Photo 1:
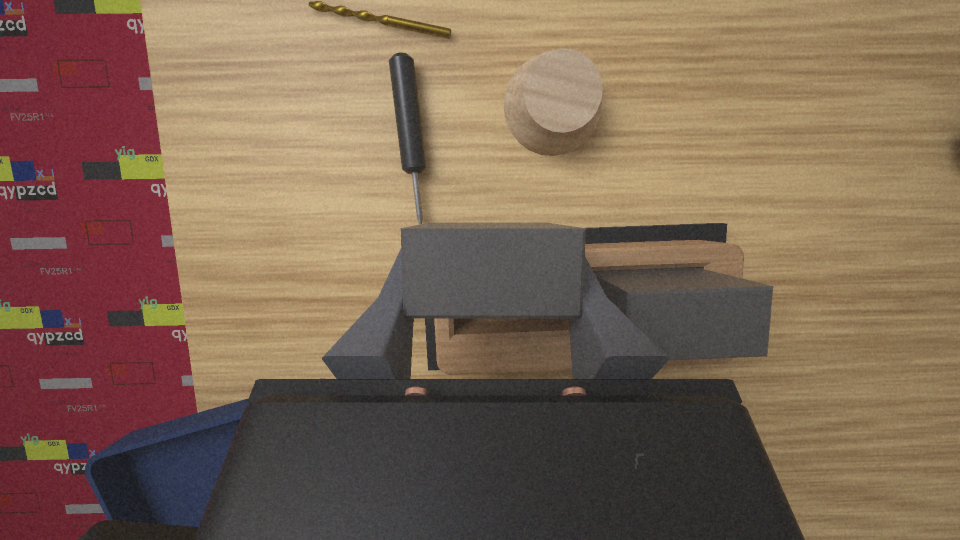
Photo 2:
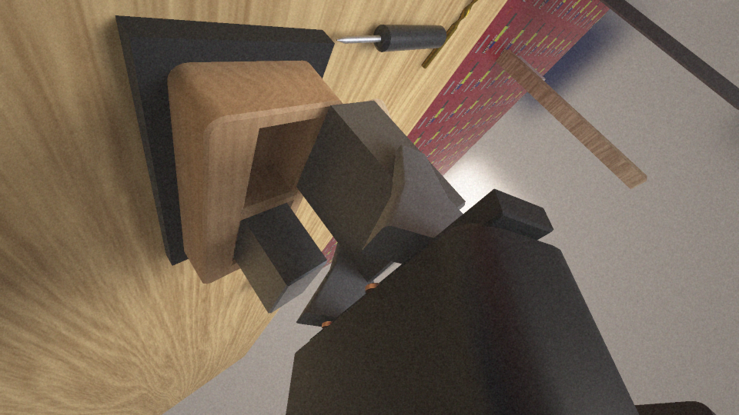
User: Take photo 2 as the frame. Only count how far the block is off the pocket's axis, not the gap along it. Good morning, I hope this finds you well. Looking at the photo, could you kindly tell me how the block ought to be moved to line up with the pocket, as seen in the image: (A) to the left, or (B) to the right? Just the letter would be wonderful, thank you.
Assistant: A
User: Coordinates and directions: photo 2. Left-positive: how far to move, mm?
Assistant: 22.9 mm
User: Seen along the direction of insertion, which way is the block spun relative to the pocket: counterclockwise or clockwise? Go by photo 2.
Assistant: It's spun clockwise.
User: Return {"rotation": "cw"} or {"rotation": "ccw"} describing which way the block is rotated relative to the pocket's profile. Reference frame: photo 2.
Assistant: {"rotation": "cw"}
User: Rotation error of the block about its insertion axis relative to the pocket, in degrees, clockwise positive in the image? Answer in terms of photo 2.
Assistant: +2
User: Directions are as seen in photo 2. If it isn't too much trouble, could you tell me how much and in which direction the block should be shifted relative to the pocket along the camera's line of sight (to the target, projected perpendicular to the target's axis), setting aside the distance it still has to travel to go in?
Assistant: 6.9 mm toward the camera
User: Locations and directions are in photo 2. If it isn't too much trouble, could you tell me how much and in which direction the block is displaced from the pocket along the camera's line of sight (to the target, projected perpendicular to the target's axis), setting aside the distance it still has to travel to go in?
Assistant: 6.9 mm away from the camera
